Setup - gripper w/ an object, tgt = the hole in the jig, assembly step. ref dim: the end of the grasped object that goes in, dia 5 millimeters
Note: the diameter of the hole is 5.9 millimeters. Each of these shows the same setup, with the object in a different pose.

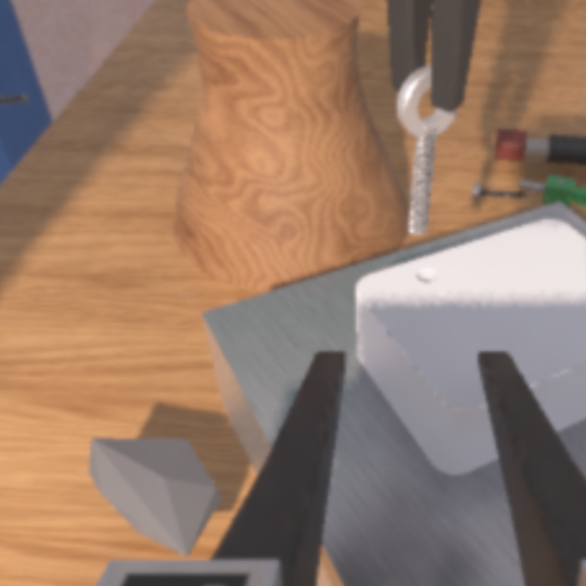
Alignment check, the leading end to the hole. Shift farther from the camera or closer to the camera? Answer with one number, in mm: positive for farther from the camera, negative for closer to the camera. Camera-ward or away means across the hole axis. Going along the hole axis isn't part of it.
6.3

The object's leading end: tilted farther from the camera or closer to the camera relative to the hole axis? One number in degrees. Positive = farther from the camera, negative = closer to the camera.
-6
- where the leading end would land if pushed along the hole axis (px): [414, 288]
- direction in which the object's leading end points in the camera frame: [-0.06, 0.77, 0.64]

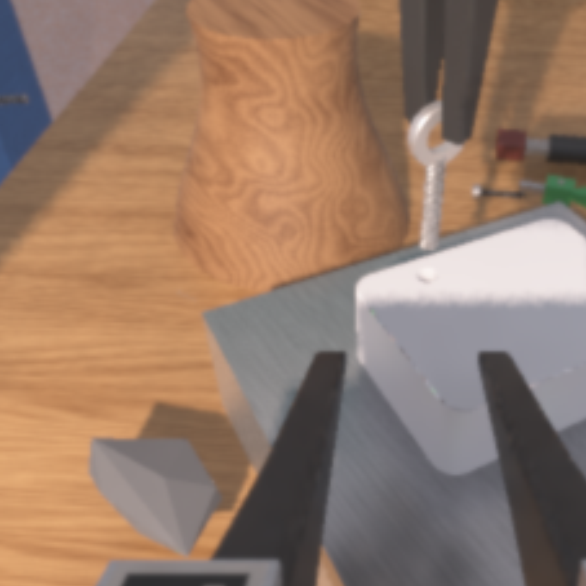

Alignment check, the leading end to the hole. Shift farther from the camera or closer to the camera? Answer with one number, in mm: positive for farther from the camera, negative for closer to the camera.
0.0

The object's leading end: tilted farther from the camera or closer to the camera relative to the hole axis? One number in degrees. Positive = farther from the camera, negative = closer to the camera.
0
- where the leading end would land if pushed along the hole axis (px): [427, 275]
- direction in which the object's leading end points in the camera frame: [-0.04, 0.70, 0.71]

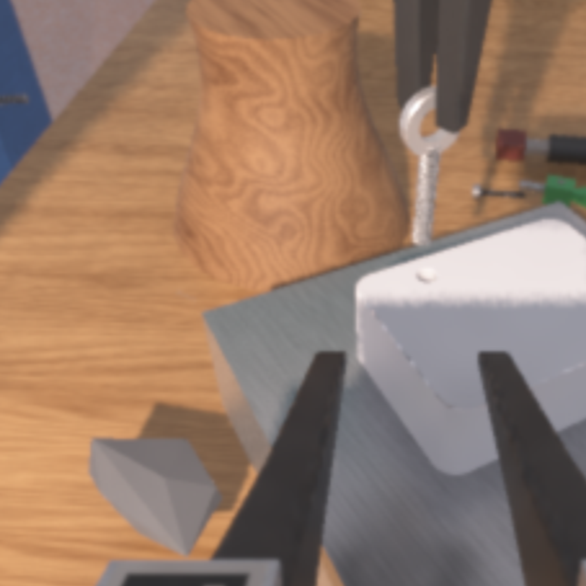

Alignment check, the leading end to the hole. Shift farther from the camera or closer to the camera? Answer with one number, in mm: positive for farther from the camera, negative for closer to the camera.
6.4

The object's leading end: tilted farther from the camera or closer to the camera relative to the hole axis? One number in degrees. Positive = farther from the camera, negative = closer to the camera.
0
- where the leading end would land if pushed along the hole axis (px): [418, 289]
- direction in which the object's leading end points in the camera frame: [-0.05, 0.70, 0.71]

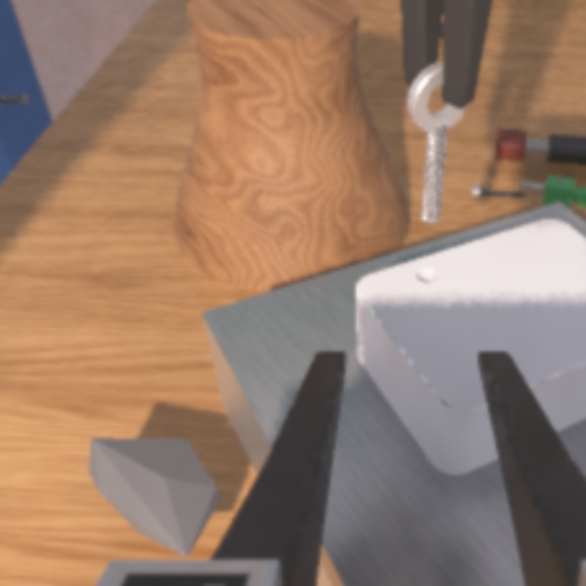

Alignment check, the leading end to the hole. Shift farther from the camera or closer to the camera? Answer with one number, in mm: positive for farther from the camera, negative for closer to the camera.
0.0

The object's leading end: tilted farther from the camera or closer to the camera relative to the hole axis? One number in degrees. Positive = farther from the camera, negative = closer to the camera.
0
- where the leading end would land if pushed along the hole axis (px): [426, 275]
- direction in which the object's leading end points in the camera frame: [-0.03, 0.70, 0.71]

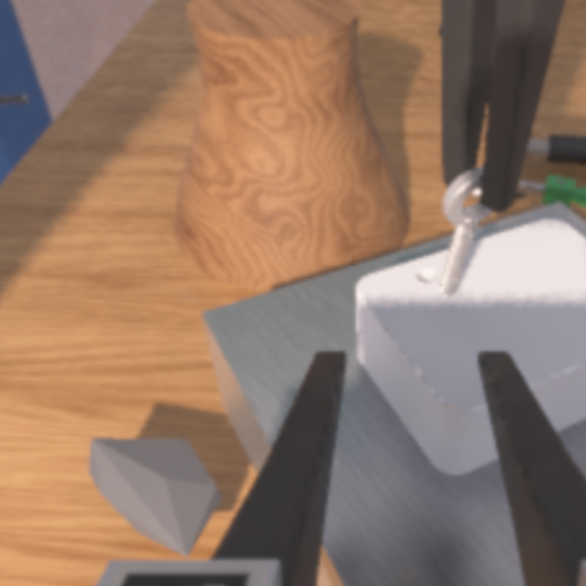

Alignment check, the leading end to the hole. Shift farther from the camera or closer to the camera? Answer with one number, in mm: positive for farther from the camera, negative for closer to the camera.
10.1

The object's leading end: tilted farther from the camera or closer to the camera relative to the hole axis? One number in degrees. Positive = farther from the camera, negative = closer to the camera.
8
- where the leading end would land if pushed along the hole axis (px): [446, 299]
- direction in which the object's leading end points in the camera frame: [-0.14, 0.58, 0.80]

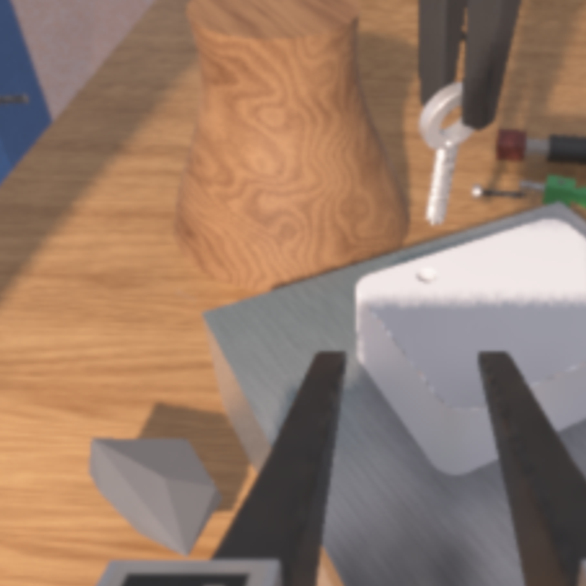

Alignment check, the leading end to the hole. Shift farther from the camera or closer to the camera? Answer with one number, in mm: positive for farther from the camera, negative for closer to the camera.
1.4

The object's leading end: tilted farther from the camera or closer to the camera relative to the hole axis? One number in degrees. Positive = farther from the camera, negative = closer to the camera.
14
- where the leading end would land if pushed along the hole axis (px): [430, 278]
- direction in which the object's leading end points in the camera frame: [-0.07, 0.50, 0.86]

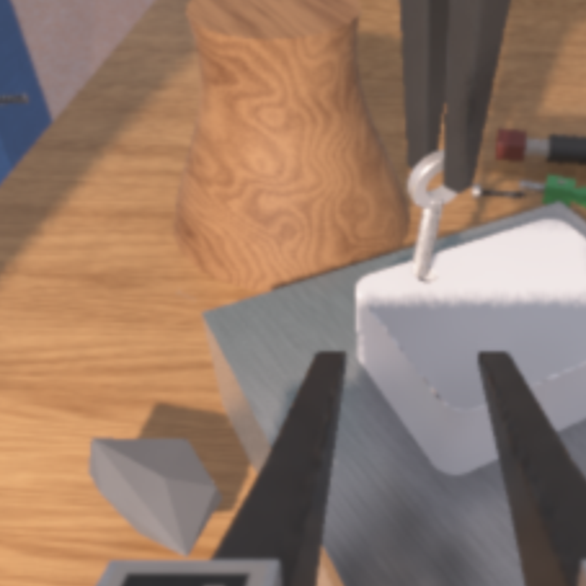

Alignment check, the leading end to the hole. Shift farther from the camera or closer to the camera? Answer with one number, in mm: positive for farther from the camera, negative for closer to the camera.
-0.5

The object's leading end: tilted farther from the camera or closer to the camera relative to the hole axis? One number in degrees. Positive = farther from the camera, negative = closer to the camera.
7
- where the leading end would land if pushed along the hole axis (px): [419, 273]
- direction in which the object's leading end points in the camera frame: [-0.11, 0.60, 0.79]
